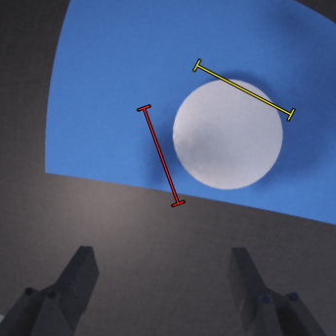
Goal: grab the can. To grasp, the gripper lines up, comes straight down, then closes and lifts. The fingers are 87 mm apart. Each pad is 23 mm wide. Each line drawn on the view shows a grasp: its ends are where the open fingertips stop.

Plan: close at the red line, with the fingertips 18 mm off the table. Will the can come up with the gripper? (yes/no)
no
